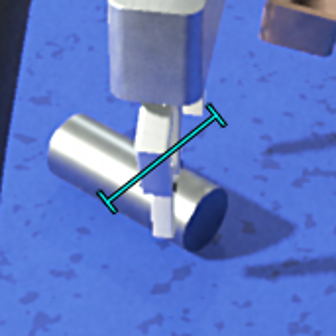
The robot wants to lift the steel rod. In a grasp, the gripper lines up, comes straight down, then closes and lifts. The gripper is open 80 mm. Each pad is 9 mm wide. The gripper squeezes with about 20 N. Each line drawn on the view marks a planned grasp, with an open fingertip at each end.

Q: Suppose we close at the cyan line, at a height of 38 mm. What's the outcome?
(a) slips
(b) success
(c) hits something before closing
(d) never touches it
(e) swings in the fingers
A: d
